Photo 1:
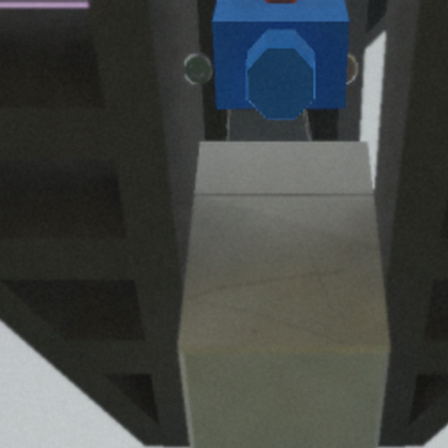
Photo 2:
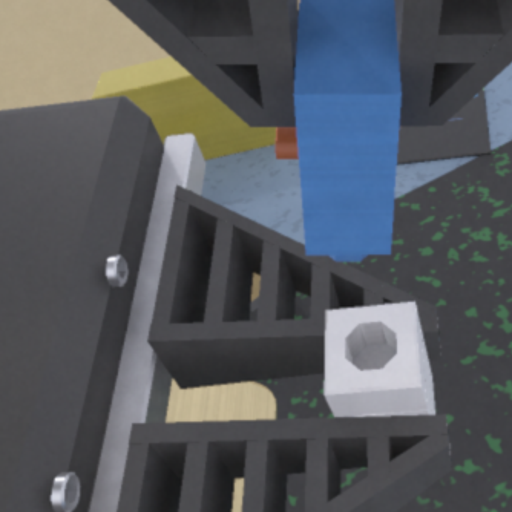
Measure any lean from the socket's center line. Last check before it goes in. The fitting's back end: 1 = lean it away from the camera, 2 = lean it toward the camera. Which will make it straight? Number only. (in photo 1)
2
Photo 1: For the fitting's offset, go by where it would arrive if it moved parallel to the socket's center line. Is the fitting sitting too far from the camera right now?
Yes
